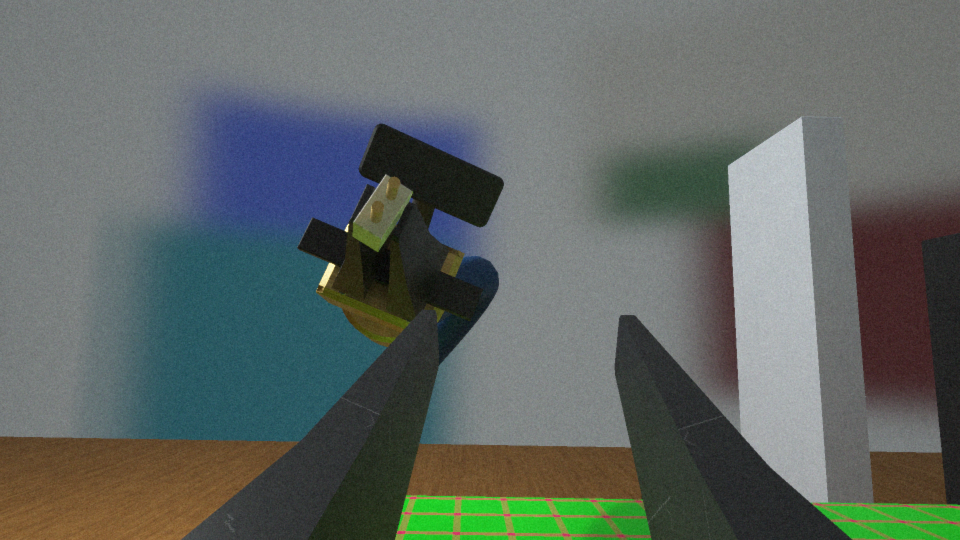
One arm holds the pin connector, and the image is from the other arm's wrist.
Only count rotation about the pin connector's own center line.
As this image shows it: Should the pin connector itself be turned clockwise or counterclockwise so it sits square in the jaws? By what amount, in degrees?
8° counterclockwise
